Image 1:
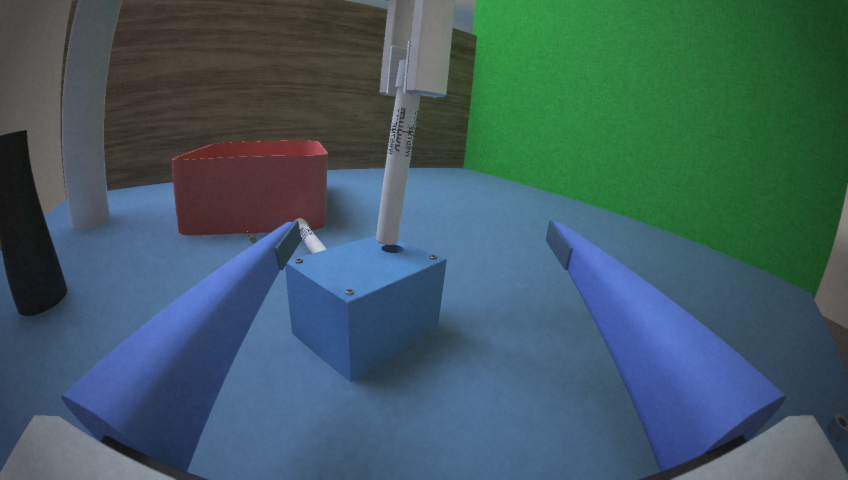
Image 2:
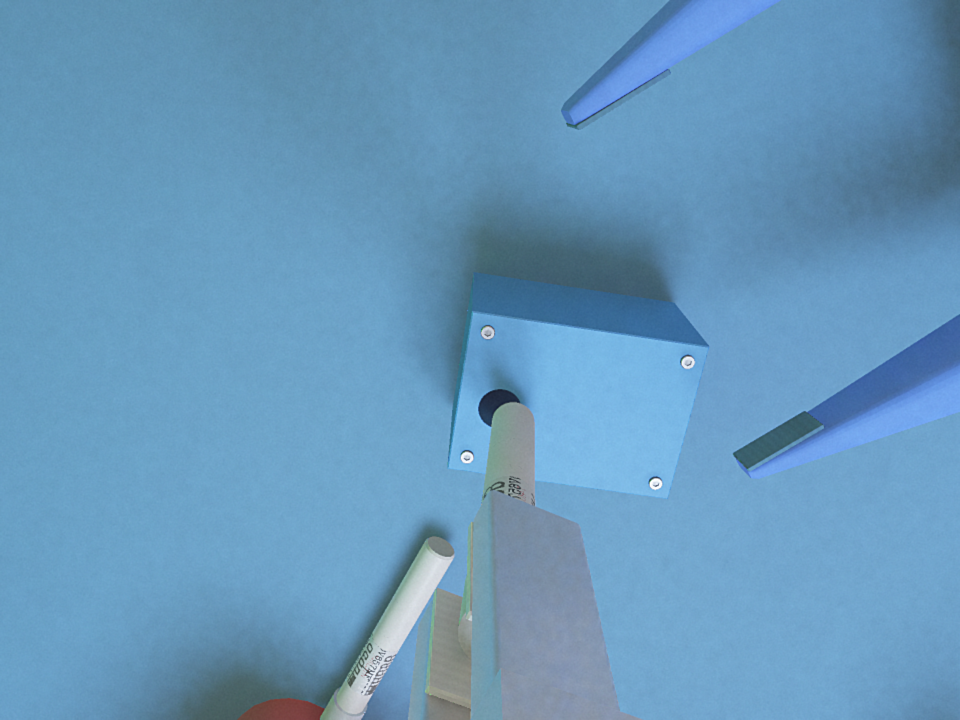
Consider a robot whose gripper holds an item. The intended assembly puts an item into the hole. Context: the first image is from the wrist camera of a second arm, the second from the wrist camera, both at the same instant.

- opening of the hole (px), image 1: [392, 248]
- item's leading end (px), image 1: [386, 241]
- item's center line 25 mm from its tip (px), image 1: [392, 198]
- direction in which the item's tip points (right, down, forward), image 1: [-0.16, 0.94, 0.30]
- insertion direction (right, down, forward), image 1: [-0.09, 0.94, 0.34]
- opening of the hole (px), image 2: [499, 409]
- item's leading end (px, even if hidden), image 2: [513, 420]
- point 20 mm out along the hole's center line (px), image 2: [501, 438]
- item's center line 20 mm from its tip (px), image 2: [511, 448]
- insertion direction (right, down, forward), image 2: [0.00, -0.35, 0.94]
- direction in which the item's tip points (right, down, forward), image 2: [0.06, -0.31, 0.95]
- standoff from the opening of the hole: 5.0 mm
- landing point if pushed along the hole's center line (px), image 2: [512, 414]
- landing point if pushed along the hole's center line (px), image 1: [386, 249]
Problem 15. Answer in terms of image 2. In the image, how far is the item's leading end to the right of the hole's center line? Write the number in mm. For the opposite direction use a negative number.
3.9
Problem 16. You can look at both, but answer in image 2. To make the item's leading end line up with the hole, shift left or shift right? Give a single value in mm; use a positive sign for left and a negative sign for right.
3.9
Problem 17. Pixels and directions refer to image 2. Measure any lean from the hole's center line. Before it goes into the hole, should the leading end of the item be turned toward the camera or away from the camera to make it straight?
toward
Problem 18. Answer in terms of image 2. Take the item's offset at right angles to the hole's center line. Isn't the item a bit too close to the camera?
No
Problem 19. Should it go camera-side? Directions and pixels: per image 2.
Yes.
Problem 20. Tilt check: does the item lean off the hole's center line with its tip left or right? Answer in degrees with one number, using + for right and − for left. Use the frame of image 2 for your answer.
3
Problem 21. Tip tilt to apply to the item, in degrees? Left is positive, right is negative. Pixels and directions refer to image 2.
+3°
